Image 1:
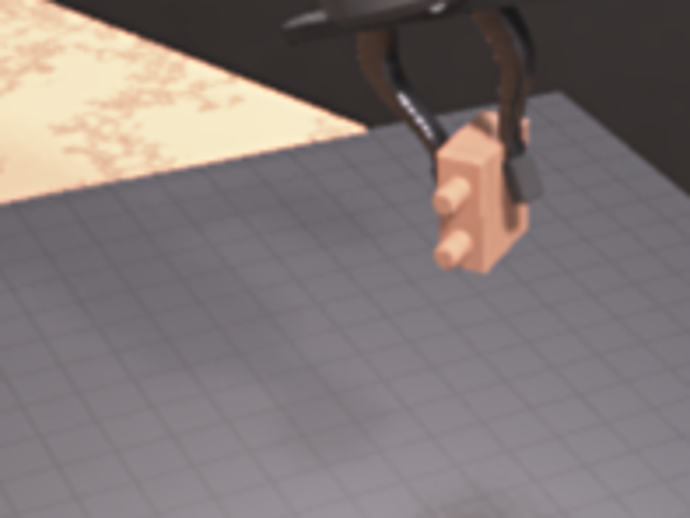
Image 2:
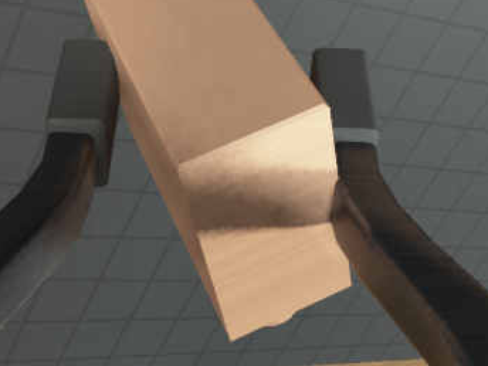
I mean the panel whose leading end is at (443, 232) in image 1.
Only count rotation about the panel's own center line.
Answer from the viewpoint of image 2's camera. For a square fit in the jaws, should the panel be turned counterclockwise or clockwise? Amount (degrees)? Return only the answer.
Clockwise, 24°
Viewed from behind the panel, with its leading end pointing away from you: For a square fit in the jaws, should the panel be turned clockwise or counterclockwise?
Clockwise
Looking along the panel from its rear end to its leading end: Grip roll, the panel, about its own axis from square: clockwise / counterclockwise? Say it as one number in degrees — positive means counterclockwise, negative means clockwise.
24
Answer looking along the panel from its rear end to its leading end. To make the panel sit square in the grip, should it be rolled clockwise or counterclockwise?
Clockwise
